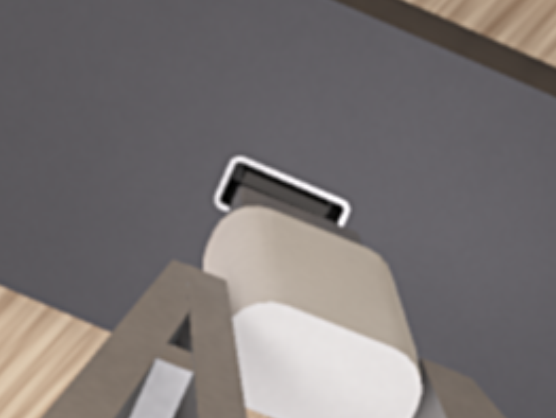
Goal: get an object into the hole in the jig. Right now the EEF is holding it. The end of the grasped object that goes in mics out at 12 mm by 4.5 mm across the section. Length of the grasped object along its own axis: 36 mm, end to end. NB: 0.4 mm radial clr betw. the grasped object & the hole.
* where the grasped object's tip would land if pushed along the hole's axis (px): (291, 159)
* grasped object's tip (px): (290, 229)
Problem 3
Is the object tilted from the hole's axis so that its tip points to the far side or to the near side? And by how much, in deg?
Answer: near side, 1.2 degrees
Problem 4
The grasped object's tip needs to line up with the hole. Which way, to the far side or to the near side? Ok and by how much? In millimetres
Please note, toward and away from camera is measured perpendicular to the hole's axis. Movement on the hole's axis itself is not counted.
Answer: far side, 5.0 mm
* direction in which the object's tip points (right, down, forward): [0.00, -0.29, 0.96]
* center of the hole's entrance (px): (281, 204)
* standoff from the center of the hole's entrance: 26.0 mm
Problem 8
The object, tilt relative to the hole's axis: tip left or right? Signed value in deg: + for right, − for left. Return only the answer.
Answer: -3.5
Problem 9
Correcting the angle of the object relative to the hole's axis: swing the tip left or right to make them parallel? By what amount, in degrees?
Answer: right, 3.5 degrees
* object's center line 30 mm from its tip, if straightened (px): (288, 340)
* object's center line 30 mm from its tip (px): (311, 348)
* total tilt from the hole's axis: 3.7 degrees
